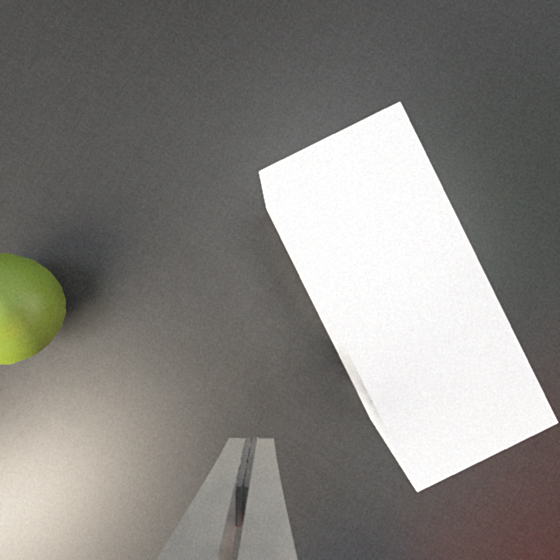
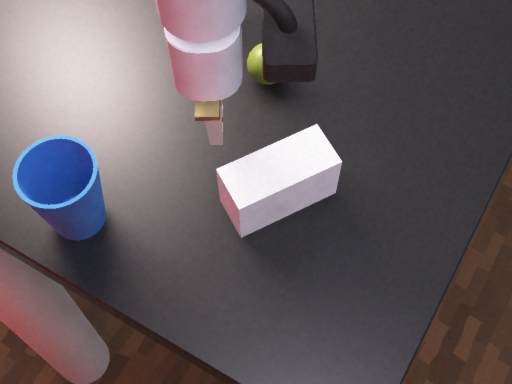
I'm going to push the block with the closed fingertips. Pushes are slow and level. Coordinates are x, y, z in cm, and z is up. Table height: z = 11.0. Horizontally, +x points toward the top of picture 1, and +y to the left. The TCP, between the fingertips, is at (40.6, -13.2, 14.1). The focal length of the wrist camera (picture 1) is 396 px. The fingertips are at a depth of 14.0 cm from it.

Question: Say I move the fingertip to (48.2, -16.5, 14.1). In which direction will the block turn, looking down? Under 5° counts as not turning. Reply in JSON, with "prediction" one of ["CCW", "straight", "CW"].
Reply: {"prediction": "CW"}

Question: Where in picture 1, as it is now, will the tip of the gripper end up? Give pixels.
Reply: (346, 240)

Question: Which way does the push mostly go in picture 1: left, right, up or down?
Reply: up

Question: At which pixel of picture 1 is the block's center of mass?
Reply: (382, 293)
